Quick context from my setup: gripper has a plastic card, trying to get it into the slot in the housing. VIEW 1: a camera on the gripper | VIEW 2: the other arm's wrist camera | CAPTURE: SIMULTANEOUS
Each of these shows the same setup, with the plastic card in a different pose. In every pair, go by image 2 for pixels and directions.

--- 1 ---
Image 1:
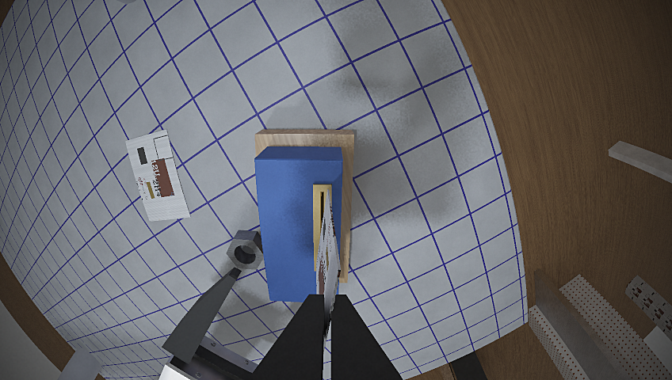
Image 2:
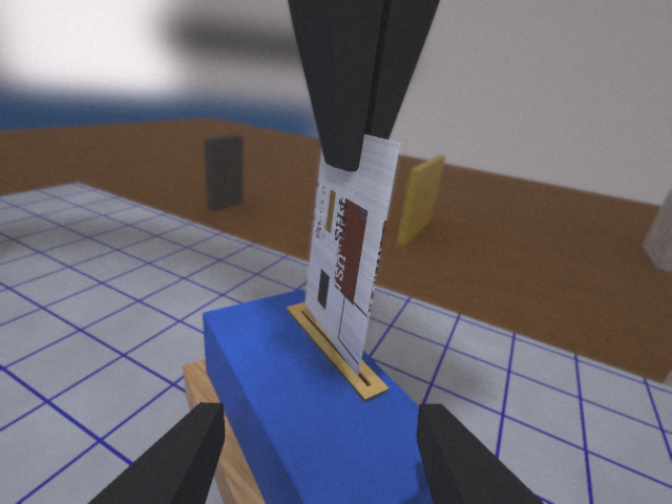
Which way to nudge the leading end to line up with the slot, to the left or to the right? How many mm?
Right, 2 mm

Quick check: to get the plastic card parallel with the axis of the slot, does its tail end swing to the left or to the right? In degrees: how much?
Left, 1°

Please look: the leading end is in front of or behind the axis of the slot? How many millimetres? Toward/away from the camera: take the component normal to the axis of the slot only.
Behind, 2 mm
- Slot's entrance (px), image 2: (331, 342)
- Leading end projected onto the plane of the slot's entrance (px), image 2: (327, 338)
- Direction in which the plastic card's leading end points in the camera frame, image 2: [-0.12, 0.92, 0.36]
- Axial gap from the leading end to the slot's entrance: 2 mm

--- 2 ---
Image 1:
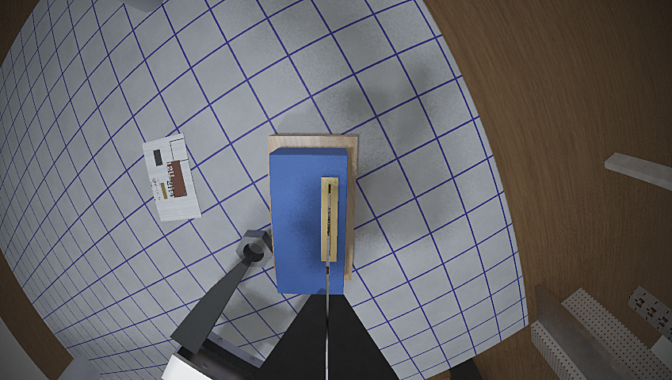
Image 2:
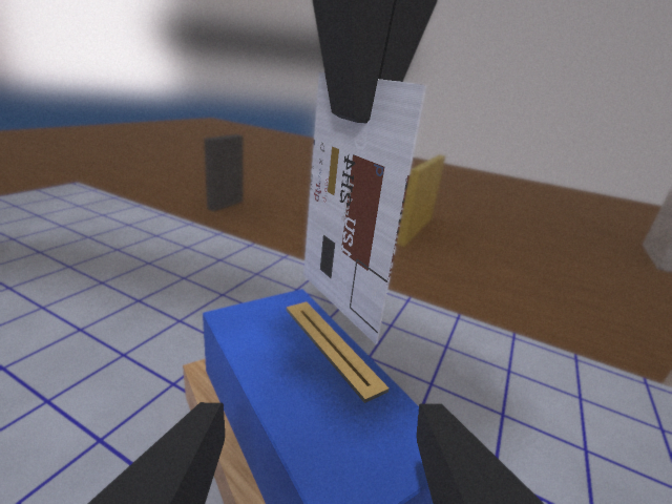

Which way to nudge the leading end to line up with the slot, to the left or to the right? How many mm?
0 mm

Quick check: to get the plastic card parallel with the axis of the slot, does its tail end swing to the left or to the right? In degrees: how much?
0°

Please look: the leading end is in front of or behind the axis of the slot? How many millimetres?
0 mm
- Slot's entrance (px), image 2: (331, 342)
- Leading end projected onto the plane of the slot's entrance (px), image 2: (331, 342)
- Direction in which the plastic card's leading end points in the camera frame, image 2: [-0.10, 0.90, 0.43]
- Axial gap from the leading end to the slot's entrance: 19 mm
